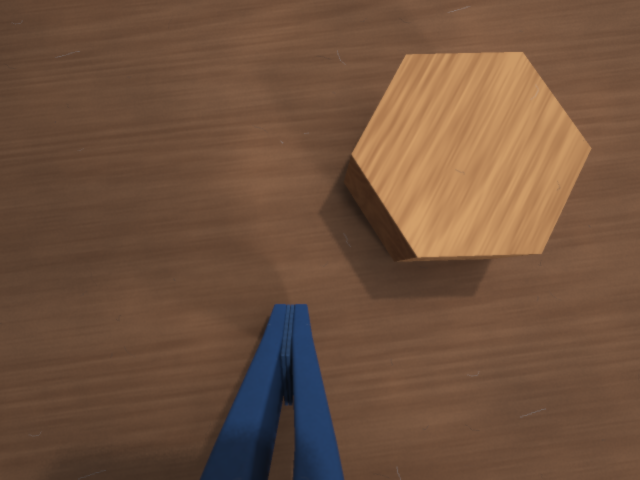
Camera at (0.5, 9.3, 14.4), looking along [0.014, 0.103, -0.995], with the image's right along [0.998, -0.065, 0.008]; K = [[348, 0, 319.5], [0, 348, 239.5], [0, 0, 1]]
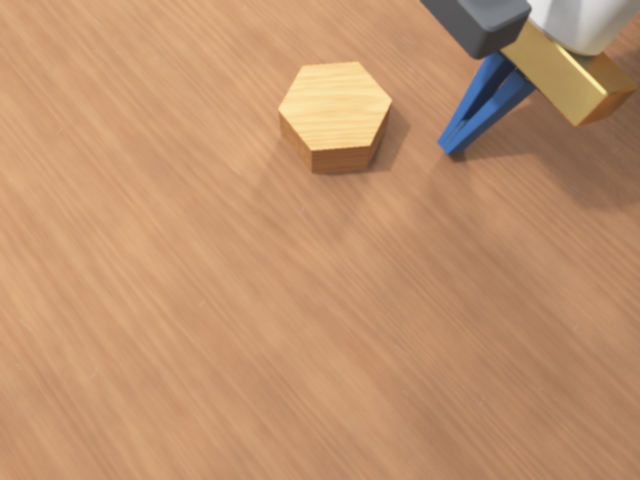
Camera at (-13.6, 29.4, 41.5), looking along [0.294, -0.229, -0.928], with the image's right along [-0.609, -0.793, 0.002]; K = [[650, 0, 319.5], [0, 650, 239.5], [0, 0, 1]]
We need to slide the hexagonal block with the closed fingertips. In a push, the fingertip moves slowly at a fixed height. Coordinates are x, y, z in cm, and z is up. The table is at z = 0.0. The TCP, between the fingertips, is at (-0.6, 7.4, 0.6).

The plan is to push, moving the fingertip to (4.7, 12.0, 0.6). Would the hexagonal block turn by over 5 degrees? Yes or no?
No
